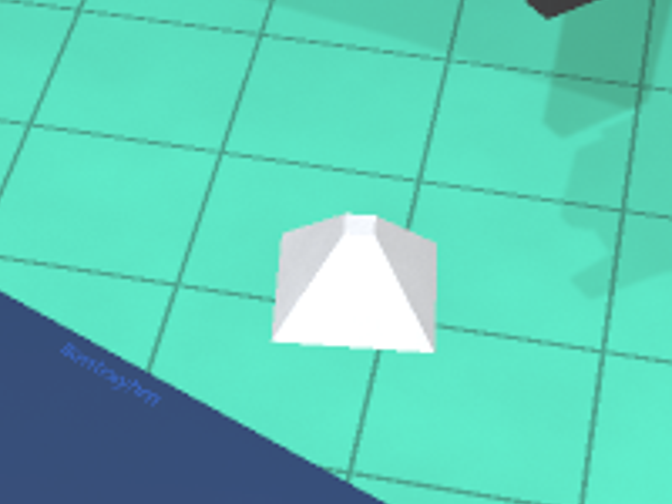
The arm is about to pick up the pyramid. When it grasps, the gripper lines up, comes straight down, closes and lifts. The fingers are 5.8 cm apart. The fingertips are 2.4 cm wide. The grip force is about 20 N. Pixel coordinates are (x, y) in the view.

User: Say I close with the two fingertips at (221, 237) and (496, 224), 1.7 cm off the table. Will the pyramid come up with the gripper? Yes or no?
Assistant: No
